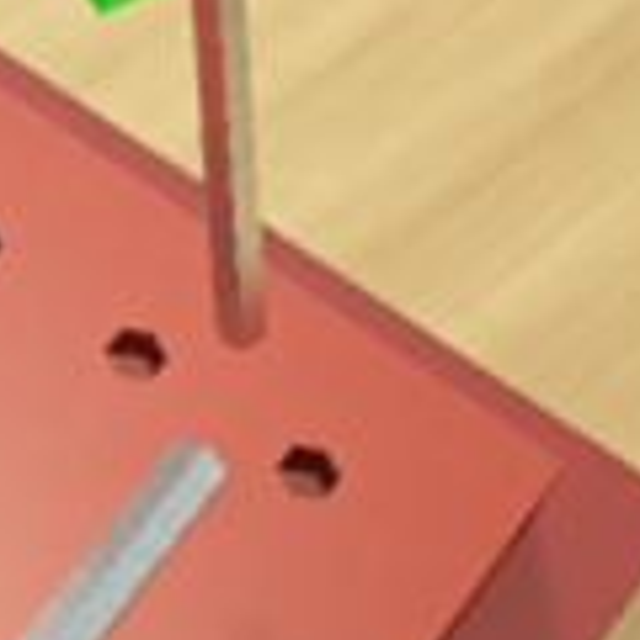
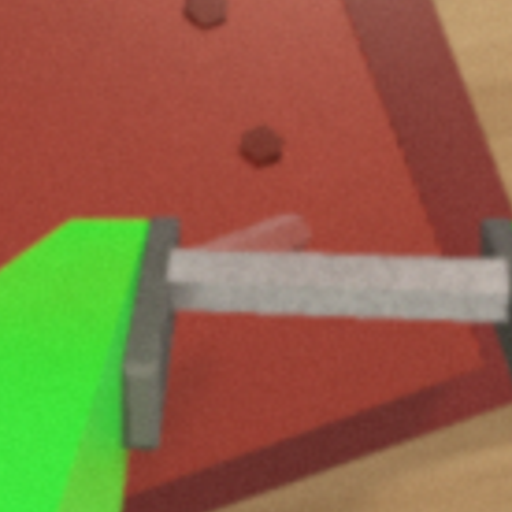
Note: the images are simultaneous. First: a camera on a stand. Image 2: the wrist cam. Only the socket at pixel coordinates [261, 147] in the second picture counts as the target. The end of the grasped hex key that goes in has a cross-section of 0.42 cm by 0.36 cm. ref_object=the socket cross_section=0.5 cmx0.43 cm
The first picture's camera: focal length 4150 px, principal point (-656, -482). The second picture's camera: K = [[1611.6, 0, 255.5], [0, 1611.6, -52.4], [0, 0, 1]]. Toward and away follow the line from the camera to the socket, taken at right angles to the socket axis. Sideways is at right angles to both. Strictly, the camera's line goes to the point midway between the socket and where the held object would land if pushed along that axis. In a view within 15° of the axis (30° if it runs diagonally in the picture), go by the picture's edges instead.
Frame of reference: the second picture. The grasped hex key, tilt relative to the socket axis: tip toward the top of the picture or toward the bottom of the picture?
Down
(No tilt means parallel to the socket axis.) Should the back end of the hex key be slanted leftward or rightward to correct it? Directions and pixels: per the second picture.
It should be slanted rightward.
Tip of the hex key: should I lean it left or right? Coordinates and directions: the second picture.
Left.
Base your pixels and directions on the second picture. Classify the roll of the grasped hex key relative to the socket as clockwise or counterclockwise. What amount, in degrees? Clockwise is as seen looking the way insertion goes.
22° clockwise
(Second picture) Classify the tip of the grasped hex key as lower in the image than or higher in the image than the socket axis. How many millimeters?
6.0 mm lower
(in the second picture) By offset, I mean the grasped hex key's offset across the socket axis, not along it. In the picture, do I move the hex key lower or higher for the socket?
Move it higher in the picture.
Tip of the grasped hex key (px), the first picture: (241, 330)
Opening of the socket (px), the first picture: (136, 354)
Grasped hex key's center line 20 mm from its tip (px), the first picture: (229, 162)
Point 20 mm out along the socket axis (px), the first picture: (178, 226)
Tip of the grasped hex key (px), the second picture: (290, 234)
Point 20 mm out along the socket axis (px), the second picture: (254, 197)
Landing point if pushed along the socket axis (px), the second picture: (292, 204)
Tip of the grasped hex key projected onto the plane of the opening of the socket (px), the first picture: (216, 398)
